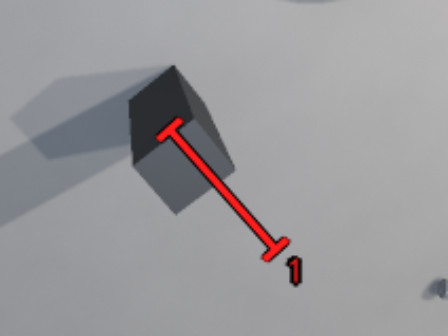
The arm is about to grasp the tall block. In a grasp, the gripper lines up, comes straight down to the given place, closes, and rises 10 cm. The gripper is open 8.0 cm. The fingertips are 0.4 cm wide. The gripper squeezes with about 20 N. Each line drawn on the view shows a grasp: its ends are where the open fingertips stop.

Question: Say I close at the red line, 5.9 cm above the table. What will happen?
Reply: A finger hits the tall block on the way in.
